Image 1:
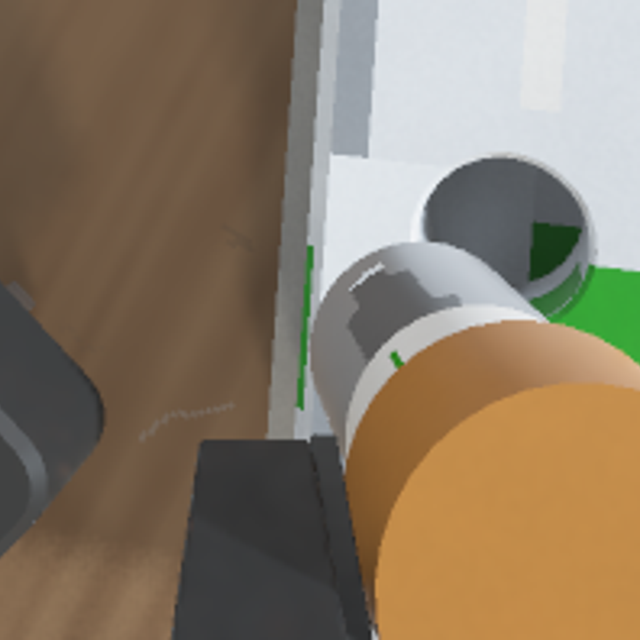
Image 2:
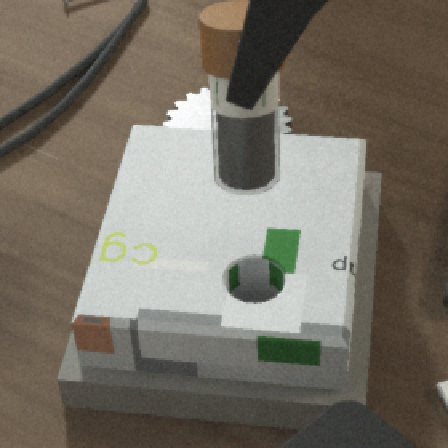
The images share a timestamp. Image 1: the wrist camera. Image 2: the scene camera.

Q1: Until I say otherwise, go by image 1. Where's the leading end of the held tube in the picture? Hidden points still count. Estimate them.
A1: [417, 349]
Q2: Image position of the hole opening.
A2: [502, 242]
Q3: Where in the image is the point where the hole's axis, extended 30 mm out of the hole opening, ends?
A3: [496, 320]
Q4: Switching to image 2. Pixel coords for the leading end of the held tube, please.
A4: [247, 180]
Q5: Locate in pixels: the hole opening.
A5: [254, 278]
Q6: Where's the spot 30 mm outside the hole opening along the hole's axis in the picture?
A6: [251, 199]
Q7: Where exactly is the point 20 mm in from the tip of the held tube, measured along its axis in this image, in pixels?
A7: [244, 105]
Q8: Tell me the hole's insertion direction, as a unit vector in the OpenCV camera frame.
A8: [0.04, 0.71, 0.70]
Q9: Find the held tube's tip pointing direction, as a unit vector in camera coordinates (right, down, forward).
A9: [0.04, 0.86, 0.51]
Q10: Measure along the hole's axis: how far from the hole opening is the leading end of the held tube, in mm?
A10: 41.6 mm
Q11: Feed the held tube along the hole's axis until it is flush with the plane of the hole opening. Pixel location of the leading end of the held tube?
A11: [251, 293]
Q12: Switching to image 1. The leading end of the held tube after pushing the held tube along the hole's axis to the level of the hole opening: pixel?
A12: [446, 235]
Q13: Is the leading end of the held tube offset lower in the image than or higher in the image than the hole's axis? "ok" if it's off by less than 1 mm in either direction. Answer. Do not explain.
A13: ok
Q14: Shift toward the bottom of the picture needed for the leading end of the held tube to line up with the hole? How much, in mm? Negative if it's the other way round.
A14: 0.5
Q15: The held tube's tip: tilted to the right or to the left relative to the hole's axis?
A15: Left
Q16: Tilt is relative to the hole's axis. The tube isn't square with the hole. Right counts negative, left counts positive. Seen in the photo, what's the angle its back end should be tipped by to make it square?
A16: 14°
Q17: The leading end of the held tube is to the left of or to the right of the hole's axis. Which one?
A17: Left
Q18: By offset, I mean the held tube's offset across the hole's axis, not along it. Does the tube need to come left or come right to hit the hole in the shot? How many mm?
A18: Right, 5.4 mm
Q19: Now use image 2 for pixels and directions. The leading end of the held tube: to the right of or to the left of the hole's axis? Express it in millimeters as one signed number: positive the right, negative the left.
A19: -0.9
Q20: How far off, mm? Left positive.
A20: 0.9 mm
